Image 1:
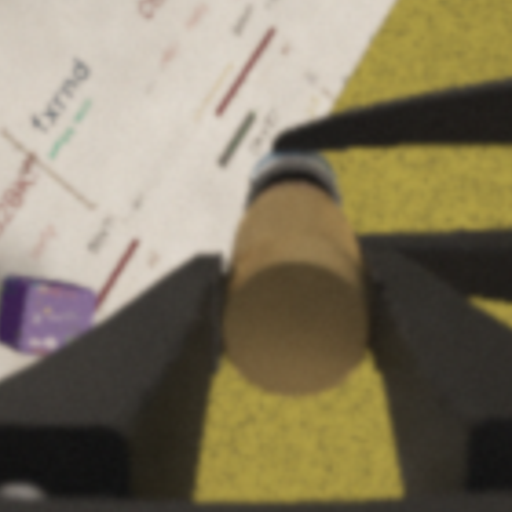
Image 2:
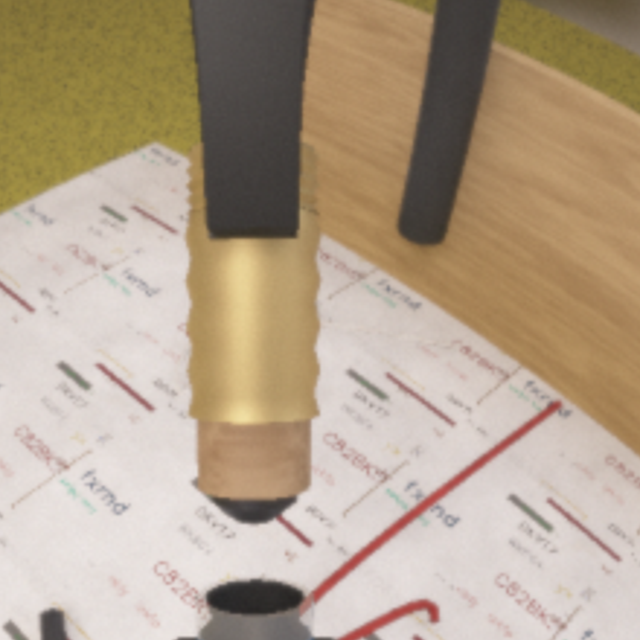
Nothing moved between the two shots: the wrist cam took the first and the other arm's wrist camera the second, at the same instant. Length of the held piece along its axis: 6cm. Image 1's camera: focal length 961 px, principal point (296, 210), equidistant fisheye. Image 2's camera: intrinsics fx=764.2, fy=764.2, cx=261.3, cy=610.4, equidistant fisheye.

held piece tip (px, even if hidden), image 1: (293, 224)
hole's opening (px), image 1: (293, 209)
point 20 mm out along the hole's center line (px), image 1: (293, 232)
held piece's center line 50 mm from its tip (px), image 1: (295, 305)
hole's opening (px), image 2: (254, 596)
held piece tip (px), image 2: (254, 519)
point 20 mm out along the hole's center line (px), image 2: (254, 481)
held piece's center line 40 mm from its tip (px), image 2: (253, 274)
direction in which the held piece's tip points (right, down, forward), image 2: [0.00, 0.93, 0.37]
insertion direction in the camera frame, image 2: [0.00, 0.93, 0.37]
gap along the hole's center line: 14 mm
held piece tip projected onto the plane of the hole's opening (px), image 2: (254, 596)
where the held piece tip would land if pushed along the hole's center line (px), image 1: (293, 209)
